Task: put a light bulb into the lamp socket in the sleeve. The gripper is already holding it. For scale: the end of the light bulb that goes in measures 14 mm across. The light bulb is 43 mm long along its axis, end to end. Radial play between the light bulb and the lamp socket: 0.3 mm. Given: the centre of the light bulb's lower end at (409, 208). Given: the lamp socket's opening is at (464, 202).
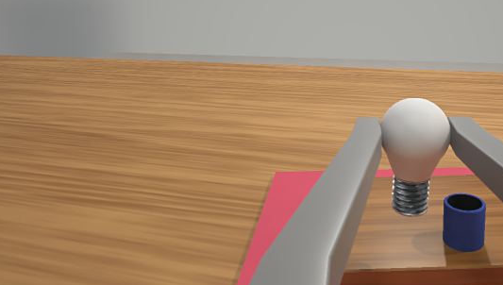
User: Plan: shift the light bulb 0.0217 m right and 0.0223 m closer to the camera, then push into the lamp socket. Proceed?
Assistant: Not yet. That move goes the wrong way. Tilt the light bulb's rear end 3.1 degrees left, pivoting on its bottom. Shift the light bulb 0.0217 m right and 0.0223 m farther from the camera. Then push it straight in.
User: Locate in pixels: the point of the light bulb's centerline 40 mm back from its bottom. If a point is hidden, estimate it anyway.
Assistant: (416, 107)
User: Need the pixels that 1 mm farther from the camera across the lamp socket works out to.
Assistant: 1.1
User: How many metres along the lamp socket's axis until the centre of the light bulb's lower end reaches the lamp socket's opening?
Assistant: 0.0068 m
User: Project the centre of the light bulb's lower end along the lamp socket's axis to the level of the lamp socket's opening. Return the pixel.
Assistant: (409, 224)
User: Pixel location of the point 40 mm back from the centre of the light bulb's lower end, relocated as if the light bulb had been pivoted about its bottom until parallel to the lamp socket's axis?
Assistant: (410, 107)
